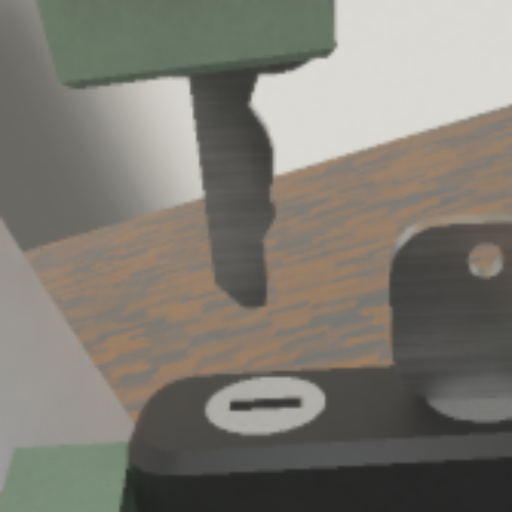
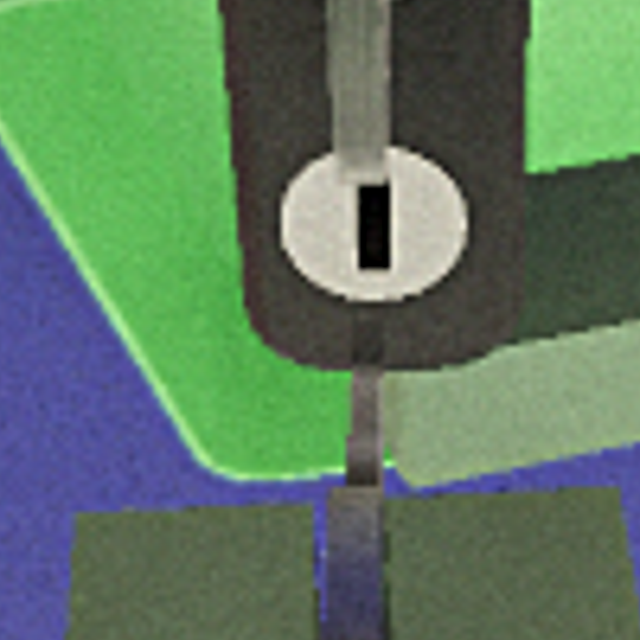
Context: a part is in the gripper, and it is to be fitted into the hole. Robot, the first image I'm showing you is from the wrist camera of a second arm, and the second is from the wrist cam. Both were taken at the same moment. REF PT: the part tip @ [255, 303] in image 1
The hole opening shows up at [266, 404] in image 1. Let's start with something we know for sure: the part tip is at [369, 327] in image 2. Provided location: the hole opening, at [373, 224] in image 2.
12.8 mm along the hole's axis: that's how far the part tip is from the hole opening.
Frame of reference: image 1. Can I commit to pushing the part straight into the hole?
Yes. It's lined up and straight, so slide it straight in.
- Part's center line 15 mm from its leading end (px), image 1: [240, 172]
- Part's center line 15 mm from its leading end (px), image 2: [365, 467]
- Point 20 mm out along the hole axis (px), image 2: [369, 391]
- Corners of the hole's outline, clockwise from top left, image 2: [354, 177], [389, 176], [391, 270], [357, 270]
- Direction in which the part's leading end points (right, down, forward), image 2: [0.00, -0.64, 0.77]
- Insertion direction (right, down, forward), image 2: [0.00, -0.64, 0.77]
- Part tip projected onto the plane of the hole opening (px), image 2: [372, 224]
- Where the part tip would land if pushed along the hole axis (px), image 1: [266, 403]
